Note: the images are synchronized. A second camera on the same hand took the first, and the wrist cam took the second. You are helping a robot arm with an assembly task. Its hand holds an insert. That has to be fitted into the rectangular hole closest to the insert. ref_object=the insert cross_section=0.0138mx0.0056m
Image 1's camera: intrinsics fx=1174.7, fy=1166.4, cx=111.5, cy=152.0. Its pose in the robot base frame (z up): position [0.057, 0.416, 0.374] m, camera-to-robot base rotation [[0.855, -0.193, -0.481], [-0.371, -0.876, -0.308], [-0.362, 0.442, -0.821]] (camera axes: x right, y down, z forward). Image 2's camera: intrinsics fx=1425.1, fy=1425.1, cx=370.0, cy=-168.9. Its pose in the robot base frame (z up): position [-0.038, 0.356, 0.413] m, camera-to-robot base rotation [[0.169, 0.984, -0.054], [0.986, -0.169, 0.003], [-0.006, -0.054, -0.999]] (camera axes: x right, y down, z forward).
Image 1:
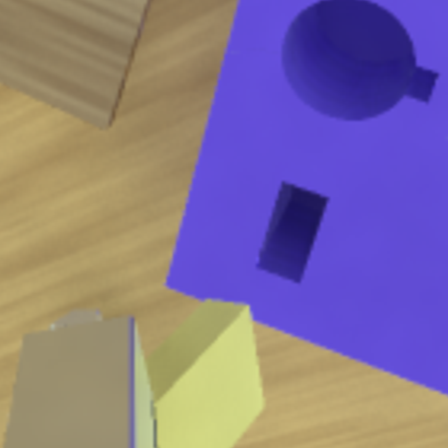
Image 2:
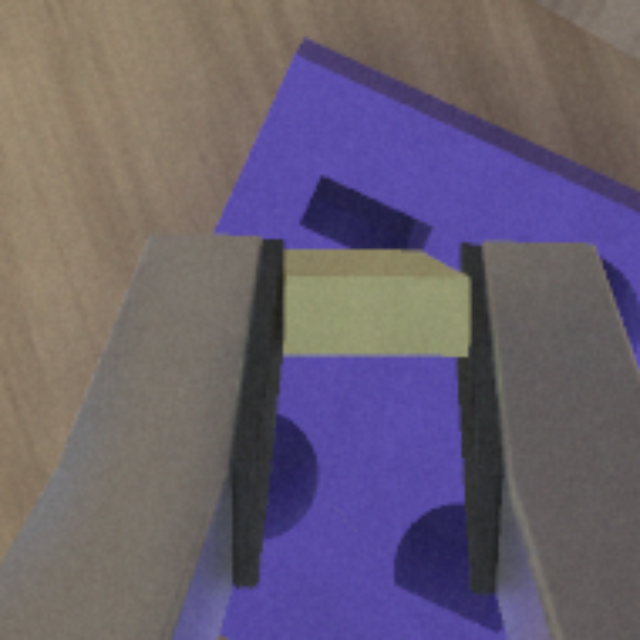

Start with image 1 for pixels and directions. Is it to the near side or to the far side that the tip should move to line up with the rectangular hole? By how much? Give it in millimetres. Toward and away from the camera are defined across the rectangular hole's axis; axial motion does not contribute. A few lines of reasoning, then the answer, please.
Image 1: tip at (235, 353), rectangular hole at (291, 233)
Image 2: tip at (351, 278), rectangular hole at (366, 225)
Let g be the gap along the axis, d the offset away from image 1's camera, and s the offset to the right in image 1
s ≈ 0.2 mm
In image 1 it looks 15.6 mm out along the axis: 0.55 g + 0.83 d = 15.6
In image 2 it looks -1.3 mm across the axis (right is positive): -0.88 d - 0.48 s = -1.3
Solving: g = 26.3 mm, d = 1.4 mm
=> Near side, 1.4 mm
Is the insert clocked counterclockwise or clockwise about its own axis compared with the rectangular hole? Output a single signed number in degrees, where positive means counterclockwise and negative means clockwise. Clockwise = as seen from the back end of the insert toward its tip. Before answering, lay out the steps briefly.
Across its tip, its midline runs from (214, 349) to (256, 356)
Matched to the rectangular hole, that would run from (215, 341) to (256, 364)
So it's rolled about 23° counterclockwise
=> 23
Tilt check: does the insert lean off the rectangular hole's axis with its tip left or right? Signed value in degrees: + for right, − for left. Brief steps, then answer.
Tip at (235, 353)
10 mm back along its center line: (194, 398)
If it were straight, that would be at (210, 405)
The difference has a component of 17.4 px left
At about 9.13 px/mm, that's 17.4 / 9.13 = 1.9 mm
Its back end leans asin(1.9 / 10) = 11° that way, so its tip points right
=> 11
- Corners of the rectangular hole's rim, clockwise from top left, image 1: (282, 180), (329, 197), (299, 283), (255, 267)
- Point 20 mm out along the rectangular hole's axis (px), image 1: (252, 315)
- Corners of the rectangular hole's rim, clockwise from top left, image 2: (321, 174), (433, 226), (411, 276), (298, 224)
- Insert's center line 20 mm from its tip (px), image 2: (362, 294)
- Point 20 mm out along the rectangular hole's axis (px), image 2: (364, 267)
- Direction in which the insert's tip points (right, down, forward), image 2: [-0.06, 0.23, 0.97]
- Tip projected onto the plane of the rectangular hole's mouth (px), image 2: (355, 221)
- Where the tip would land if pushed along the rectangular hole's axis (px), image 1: (288, 241)
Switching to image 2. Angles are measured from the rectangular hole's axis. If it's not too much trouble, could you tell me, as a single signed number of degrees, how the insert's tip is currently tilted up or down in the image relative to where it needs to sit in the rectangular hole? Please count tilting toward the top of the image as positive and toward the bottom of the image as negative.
-10°
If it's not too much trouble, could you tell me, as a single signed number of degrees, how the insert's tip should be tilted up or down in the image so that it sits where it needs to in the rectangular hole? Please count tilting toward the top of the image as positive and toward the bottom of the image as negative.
+10°
